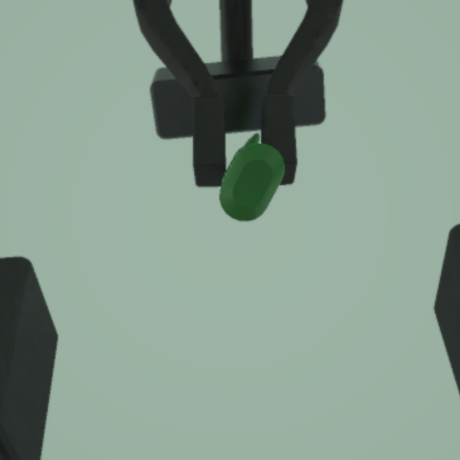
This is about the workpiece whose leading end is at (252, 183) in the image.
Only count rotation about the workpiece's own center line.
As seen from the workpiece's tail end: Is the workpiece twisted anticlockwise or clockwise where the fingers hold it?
Anticlockwise

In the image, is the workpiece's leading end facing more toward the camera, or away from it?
Toward
